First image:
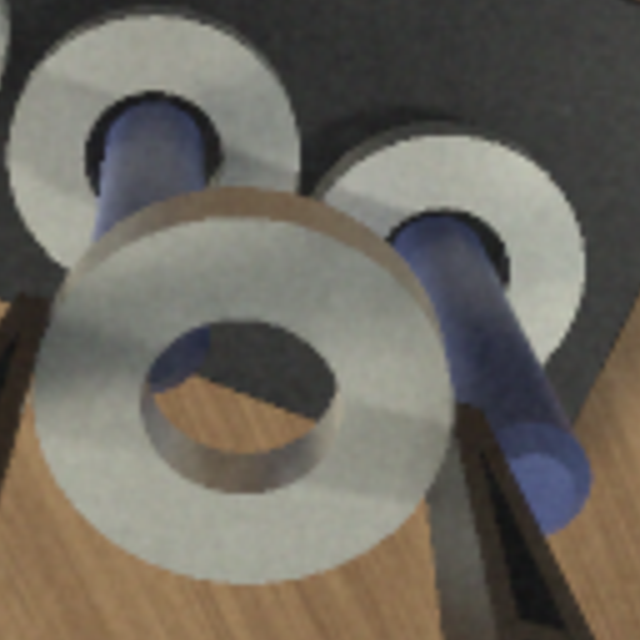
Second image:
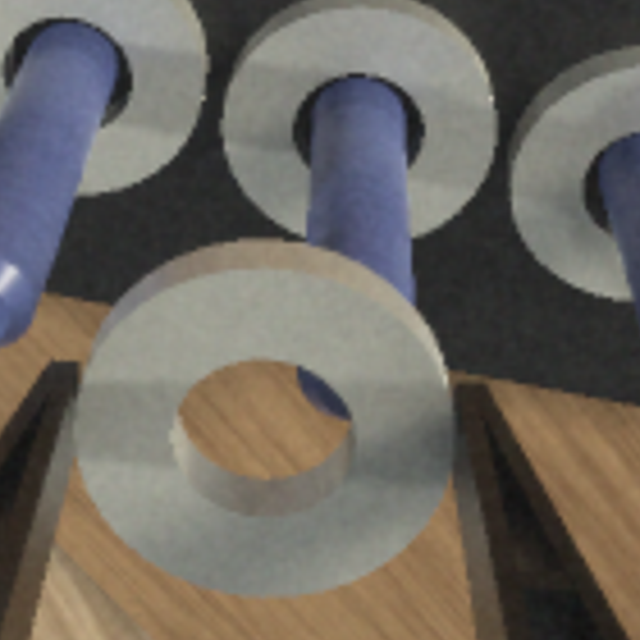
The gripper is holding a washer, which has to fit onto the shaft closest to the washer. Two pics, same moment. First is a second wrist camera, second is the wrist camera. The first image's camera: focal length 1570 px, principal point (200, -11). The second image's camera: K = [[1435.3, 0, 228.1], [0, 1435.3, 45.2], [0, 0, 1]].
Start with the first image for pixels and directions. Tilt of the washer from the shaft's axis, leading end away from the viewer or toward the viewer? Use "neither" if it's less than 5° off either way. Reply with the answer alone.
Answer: toward
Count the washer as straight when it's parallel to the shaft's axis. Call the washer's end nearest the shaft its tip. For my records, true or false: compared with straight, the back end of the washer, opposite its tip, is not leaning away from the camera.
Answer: False
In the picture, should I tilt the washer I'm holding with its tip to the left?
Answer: Yes
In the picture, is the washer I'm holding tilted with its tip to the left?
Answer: No
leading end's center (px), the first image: (242, 369)
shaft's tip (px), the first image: (143, 343)
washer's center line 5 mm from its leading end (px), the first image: (241, 402)
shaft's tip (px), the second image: (357, 388)
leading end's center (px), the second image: (265, 403)
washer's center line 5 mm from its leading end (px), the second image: (263, 434)
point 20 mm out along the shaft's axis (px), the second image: (356, 545)
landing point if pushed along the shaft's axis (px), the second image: (266, 388)
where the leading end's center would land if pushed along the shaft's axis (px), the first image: (241, 357)
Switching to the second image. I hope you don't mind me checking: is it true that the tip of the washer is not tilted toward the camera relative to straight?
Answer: Yes
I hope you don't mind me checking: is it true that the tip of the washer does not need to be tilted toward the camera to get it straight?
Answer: No
